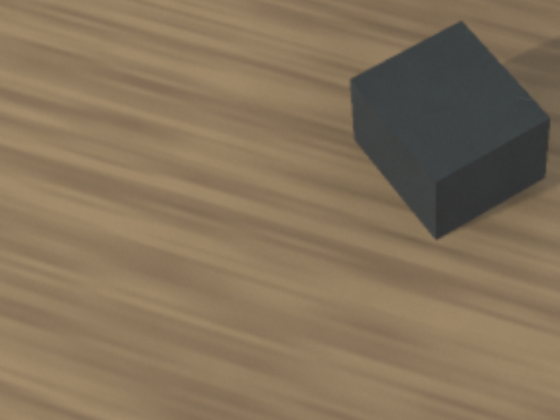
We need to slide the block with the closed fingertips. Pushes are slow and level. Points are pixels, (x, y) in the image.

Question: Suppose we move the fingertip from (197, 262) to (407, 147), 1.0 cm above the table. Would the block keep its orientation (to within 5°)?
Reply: Yes.
